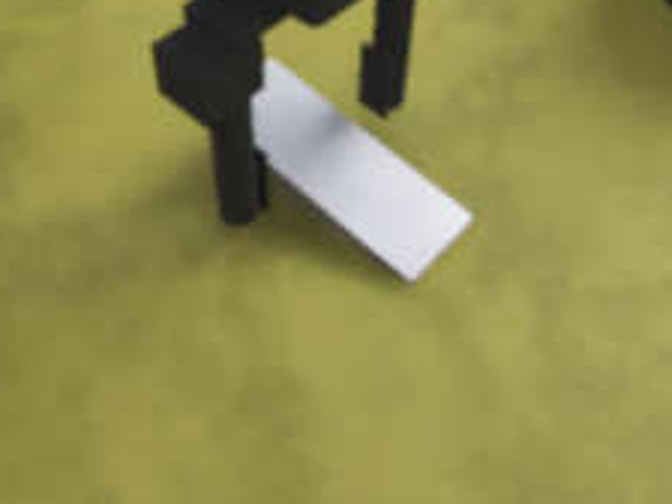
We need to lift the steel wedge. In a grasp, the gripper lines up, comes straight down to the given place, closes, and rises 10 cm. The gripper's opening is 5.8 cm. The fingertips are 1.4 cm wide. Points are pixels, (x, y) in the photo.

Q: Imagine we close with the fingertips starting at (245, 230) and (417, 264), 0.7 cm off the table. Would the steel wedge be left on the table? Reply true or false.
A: true
